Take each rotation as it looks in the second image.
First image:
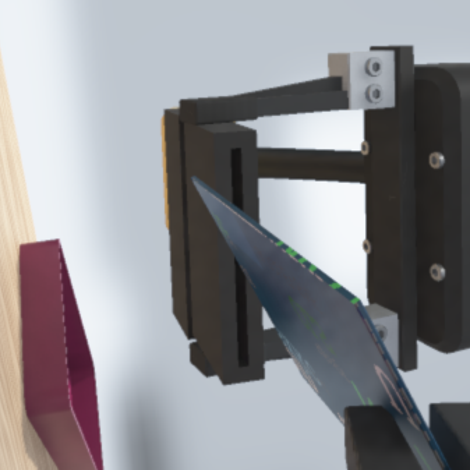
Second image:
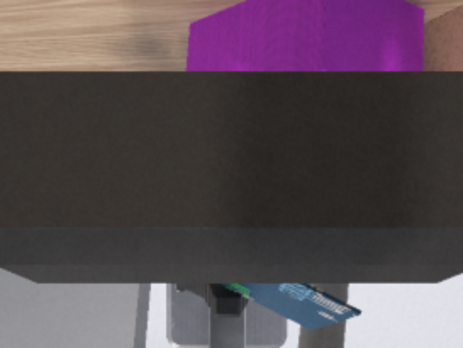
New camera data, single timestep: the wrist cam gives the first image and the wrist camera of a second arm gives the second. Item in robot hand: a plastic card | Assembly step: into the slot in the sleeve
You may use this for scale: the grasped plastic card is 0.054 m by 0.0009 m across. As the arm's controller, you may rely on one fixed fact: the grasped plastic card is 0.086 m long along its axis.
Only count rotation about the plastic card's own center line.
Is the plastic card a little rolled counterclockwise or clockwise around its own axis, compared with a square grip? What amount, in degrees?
27° clockwise
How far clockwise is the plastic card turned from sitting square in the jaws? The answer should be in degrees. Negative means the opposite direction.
27
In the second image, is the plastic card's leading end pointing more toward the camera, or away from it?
toward
